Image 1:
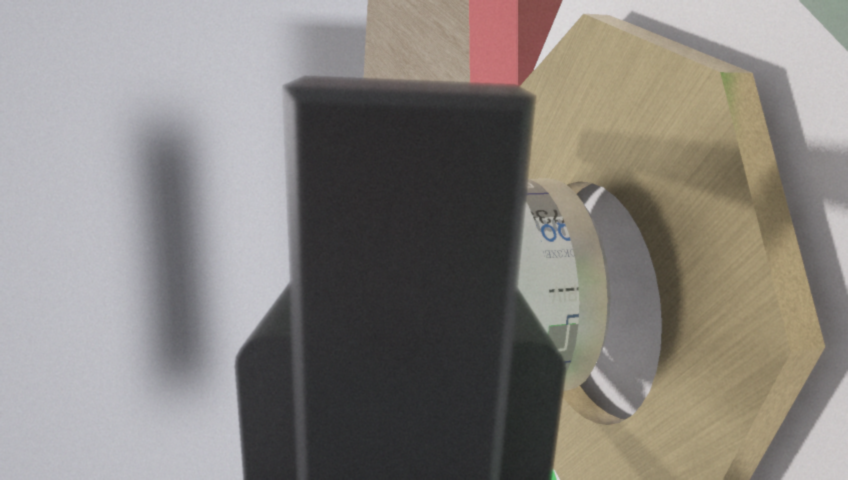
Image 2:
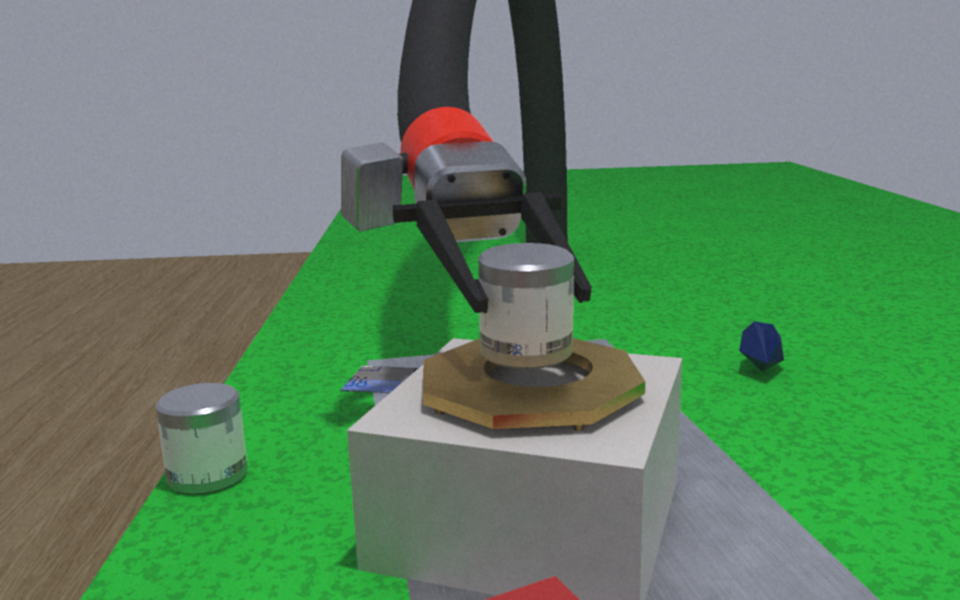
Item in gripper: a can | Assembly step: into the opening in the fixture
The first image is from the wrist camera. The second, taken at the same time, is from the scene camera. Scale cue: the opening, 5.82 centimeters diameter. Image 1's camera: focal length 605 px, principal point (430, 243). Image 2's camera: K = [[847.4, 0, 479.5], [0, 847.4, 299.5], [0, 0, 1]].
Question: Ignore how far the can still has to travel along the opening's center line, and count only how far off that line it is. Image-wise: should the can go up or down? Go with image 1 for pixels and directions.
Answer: Down
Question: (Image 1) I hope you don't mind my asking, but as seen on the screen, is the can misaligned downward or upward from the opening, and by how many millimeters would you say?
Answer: Upward, 5.0 mm
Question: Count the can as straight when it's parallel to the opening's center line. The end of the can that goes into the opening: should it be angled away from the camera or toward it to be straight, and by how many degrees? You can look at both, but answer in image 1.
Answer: Away from the camera, 2°
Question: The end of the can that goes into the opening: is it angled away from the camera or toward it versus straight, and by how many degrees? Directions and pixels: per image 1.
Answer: Toward the camera, 2°
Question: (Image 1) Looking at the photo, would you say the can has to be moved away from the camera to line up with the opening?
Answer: Yes
